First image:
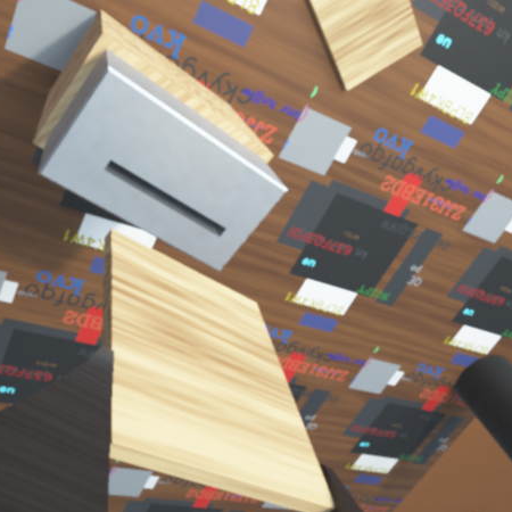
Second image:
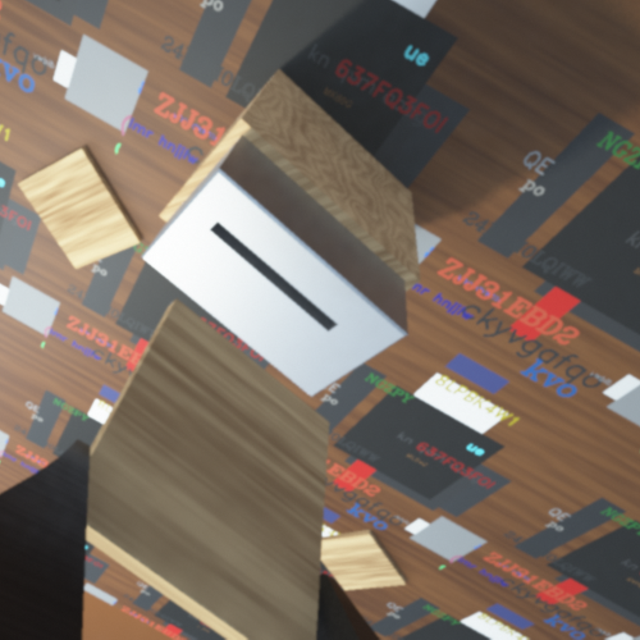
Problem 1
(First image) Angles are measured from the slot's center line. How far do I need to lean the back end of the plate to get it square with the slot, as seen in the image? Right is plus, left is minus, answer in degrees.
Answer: 2.2°
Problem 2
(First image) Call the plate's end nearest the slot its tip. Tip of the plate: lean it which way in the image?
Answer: Left
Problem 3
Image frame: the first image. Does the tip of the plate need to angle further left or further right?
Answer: Further left
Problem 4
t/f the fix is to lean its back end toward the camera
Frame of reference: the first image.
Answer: true
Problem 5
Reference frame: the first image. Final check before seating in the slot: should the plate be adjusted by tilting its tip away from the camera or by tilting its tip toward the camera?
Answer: It should be adjusted by tilting its tip 2.0° away from the camera.
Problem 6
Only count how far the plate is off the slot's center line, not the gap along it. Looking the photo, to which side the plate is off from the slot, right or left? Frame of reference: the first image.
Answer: Left
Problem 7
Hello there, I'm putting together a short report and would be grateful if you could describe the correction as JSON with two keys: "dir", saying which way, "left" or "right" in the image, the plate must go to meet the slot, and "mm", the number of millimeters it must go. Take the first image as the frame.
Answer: {"dir": "right", "mm": 1}
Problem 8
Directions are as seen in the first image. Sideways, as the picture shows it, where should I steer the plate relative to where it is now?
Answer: Further right
